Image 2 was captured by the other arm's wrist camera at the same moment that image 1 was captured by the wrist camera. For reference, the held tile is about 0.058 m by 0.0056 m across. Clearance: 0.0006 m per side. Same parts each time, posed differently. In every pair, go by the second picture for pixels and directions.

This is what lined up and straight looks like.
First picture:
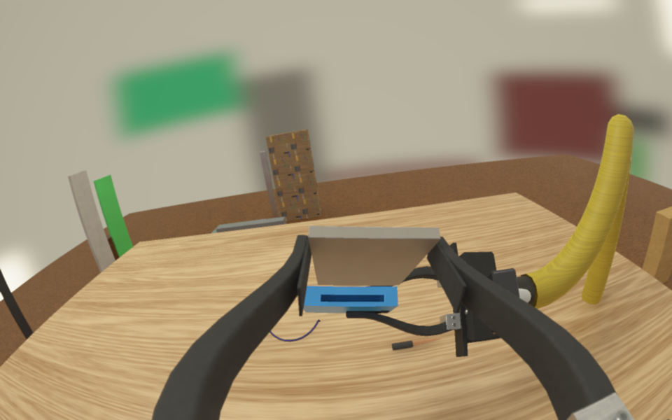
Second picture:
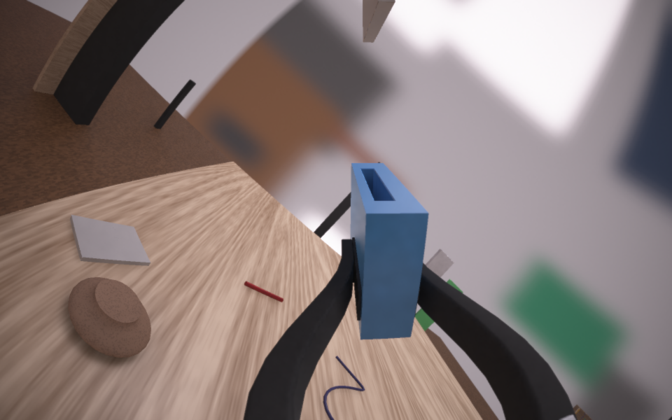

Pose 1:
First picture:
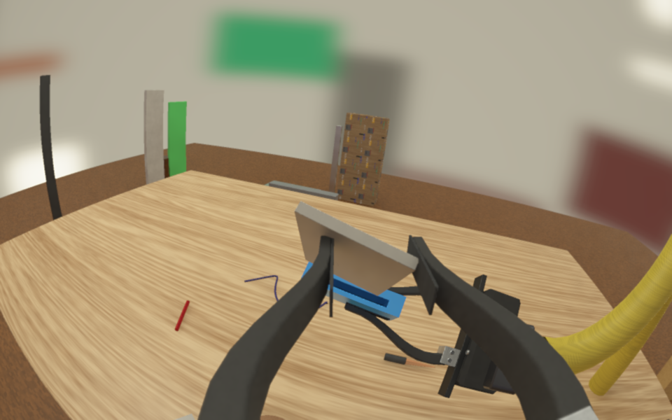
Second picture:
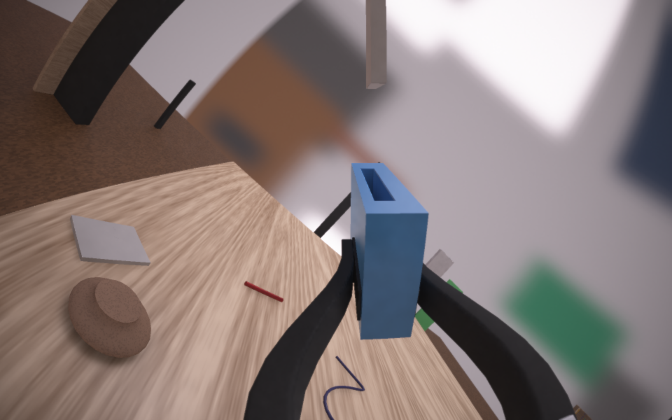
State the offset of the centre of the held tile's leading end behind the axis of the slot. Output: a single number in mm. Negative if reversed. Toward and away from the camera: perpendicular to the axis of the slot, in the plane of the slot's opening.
12.7
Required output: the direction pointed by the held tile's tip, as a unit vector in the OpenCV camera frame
[0.00, 0.93, 0.36]
